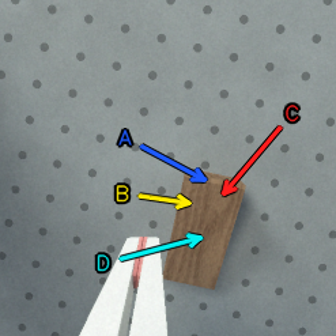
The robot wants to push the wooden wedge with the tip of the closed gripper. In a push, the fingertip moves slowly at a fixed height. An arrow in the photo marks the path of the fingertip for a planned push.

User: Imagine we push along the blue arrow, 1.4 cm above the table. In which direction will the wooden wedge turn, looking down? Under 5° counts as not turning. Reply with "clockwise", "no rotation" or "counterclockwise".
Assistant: clockwise

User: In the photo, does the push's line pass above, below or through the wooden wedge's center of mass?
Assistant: Above it
